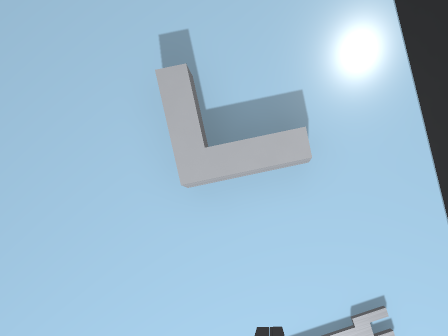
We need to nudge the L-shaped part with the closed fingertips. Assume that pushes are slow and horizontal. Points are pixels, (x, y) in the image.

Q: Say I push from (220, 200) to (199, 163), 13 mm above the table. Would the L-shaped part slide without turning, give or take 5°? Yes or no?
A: No
